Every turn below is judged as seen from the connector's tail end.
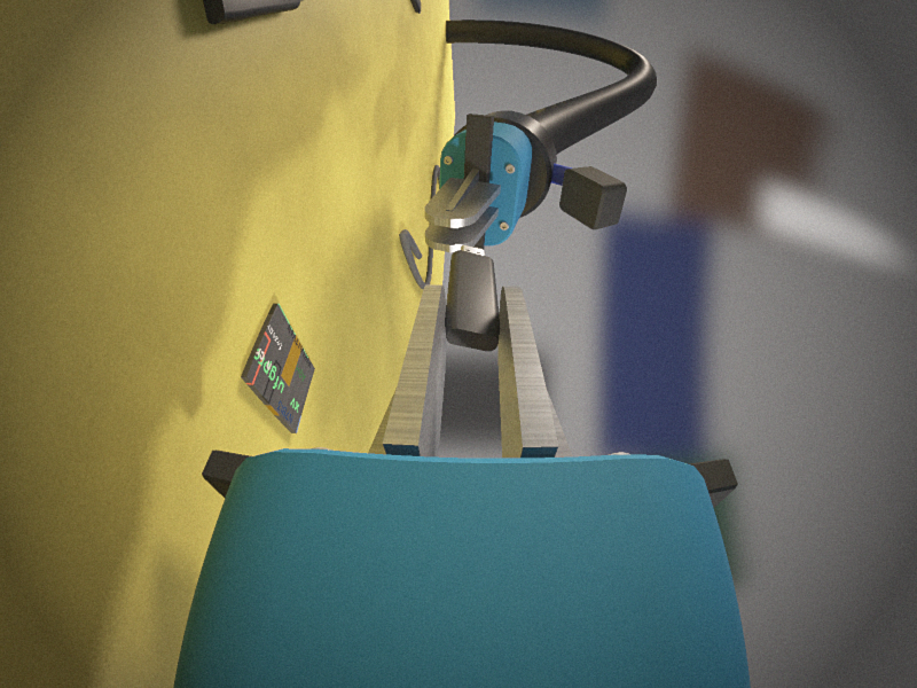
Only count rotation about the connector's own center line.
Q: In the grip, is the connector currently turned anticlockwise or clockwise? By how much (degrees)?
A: clockwise, 15 degrees
